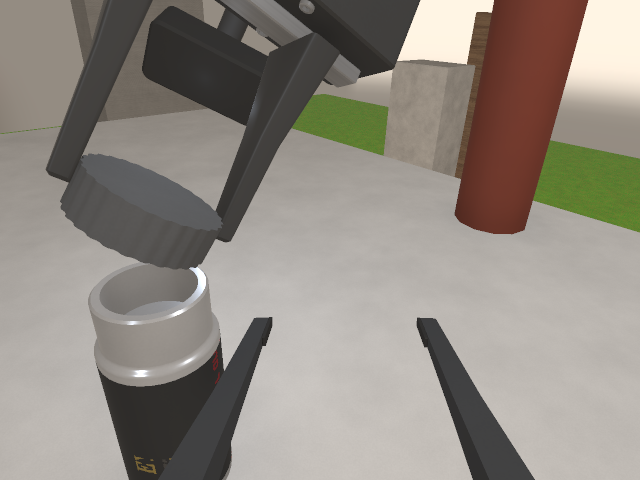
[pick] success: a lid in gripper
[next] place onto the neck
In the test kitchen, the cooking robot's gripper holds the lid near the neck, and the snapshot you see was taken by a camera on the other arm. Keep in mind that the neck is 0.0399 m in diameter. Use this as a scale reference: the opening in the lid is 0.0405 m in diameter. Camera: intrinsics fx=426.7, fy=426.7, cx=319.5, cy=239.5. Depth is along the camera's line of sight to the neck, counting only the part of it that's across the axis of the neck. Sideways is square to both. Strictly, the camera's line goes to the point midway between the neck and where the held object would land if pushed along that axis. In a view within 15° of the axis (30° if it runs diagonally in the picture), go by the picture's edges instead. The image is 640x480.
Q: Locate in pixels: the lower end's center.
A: (137, 229)

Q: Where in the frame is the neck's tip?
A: (150, 286)

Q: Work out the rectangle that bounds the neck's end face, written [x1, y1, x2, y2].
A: [90, 259, 206, 321]

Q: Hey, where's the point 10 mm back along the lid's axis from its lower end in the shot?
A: (151, 202)

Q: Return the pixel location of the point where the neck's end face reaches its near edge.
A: (156, 318)

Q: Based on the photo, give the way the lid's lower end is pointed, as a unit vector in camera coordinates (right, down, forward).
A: [-0.52, 0.84, 0.18]

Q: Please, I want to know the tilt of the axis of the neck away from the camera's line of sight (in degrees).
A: 58

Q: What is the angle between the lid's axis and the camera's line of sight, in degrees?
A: 69

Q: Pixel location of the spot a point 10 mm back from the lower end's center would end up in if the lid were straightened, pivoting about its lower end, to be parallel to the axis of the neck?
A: (132, 199)

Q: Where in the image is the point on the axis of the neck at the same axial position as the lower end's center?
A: (138, 221)

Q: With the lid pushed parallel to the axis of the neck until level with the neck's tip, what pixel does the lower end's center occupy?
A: (150, 295)

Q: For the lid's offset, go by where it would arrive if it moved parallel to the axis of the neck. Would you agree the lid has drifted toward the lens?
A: Yes

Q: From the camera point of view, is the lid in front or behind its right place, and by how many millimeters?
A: In front, 5.5 mm

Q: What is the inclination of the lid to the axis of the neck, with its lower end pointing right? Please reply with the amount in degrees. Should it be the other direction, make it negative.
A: -33

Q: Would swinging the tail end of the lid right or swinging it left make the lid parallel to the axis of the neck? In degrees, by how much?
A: 33 degrees left

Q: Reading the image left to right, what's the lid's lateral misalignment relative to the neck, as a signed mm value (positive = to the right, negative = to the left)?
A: -0.6 mm

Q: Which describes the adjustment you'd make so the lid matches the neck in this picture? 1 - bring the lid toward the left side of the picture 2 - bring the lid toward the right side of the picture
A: 2

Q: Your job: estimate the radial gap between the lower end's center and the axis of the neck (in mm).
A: 5.5
